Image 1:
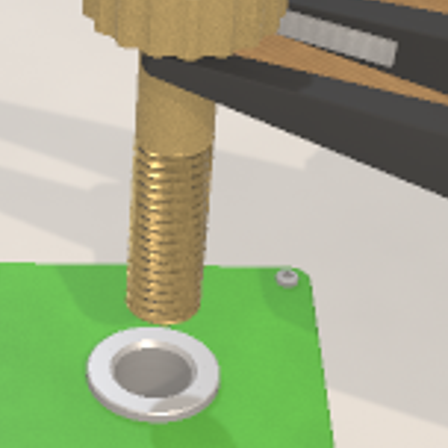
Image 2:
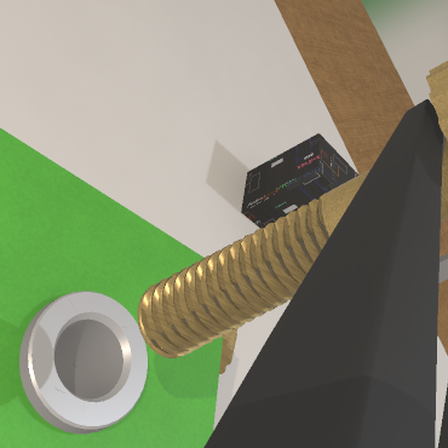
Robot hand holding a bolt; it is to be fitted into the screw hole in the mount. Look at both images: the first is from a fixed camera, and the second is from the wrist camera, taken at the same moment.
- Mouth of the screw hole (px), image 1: (153, 368)
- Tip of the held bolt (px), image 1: (163, 302)
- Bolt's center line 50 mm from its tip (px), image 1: (176, 104)
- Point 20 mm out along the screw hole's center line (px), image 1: (158, 296)
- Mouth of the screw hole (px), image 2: (95, 355)
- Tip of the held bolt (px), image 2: (166, 321)
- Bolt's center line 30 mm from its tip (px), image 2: (289, 256)
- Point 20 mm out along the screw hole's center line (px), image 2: (173, 313)
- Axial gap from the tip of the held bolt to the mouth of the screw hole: 18.6 mm
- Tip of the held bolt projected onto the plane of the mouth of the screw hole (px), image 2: (92, 360)
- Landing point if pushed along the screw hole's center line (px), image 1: (158, 369)

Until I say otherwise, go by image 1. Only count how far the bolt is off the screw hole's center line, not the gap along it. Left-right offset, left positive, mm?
-1.1 mm

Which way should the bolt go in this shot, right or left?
It should go left.

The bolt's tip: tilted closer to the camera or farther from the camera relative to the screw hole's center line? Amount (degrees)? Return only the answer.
0.0°
